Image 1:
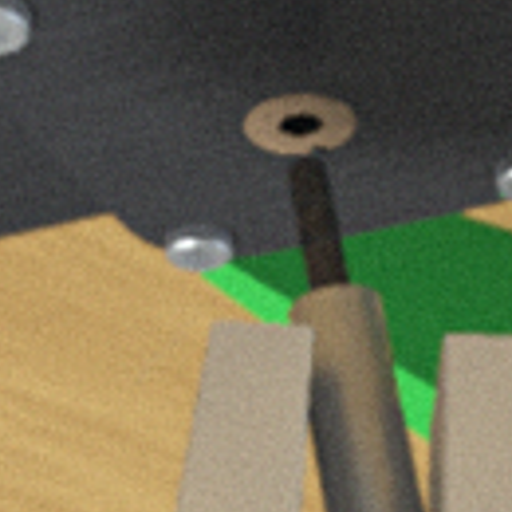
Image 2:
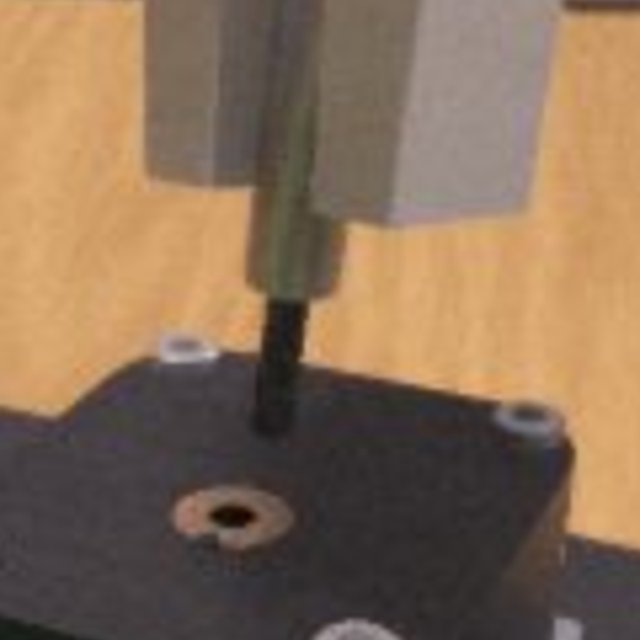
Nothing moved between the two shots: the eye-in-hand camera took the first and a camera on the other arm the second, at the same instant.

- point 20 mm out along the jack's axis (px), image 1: x=310, y=325
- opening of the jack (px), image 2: x=232, y=516
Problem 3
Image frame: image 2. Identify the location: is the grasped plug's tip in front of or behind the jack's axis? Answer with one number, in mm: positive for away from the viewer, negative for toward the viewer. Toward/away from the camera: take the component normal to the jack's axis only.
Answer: 2.7
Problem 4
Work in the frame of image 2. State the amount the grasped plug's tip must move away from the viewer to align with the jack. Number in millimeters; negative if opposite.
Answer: -2.7
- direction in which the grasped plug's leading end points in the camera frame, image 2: [-0.09, 0.82, 0.57]
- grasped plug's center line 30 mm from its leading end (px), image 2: x=319, y=82
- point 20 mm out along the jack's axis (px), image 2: x=237, y=290
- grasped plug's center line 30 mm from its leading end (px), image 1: x=369, y=487
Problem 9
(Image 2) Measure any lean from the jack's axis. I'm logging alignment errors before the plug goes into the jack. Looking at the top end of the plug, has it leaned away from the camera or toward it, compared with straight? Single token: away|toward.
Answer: toward
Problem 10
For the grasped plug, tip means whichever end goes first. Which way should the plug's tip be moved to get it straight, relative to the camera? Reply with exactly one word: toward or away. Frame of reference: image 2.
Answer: toward
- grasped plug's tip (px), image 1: x=305, y=164
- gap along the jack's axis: 6.5 mm
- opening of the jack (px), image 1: x=300, y=124
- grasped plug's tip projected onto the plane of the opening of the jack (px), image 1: x=302, y=100
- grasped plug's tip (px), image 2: x=269, y=432
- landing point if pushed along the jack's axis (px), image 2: x=267, y=501
